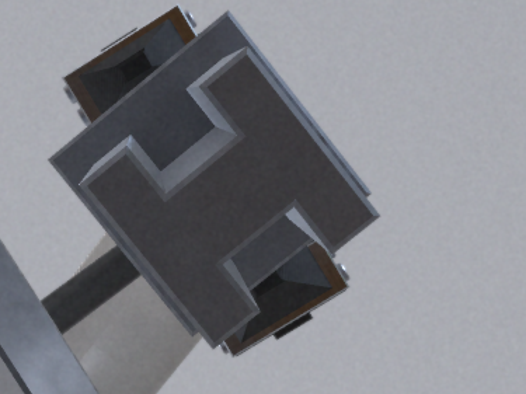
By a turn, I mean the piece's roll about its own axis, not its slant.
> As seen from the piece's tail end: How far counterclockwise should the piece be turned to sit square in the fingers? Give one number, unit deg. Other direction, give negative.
7
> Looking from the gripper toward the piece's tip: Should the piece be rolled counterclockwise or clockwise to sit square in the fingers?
Counterclockwise
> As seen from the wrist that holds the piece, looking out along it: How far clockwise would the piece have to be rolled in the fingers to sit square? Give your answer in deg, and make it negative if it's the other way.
-7
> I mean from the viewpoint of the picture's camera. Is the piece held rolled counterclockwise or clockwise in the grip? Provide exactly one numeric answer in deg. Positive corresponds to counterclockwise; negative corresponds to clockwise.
7
